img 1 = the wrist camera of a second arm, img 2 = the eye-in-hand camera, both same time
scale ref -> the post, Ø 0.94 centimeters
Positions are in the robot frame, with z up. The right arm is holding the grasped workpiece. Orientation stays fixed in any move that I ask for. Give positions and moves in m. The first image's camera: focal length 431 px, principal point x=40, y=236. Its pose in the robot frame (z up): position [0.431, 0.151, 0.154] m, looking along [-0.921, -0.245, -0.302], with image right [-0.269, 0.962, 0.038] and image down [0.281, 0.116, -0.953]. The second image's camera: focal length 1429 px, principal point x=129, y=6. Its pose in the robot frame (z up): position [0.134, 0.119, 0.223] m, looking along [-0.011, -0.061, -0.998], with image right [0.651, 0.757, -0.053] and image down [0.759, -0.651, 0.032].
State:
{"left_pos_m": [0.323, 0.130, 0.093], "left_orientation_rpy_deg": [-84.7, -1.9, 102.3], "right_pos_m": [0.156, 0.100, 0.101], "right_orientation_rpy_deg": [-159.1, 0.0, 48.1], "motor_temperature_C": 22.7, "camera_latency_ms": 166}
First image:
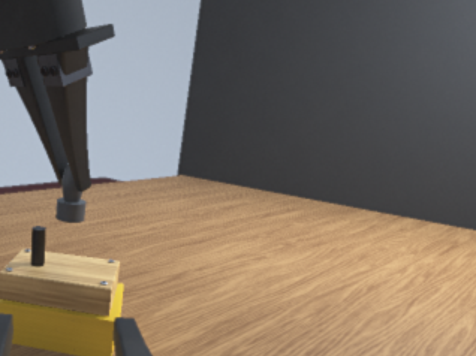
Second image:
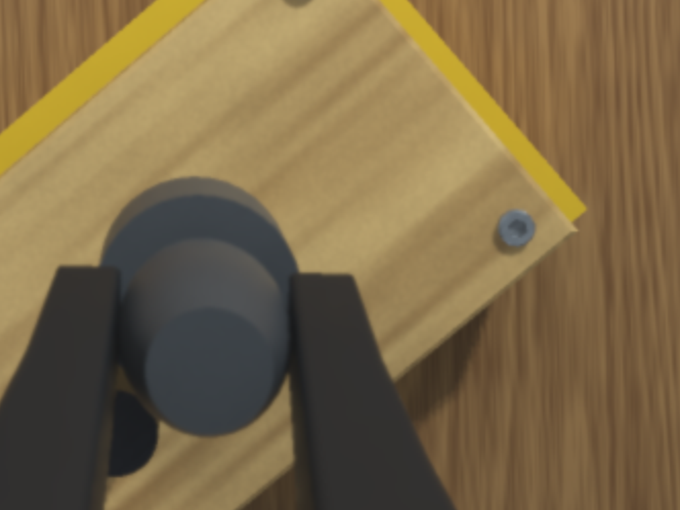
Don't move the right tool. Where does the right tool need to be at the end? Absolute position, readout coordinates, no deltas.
[0.156, 0.100, 0.101]
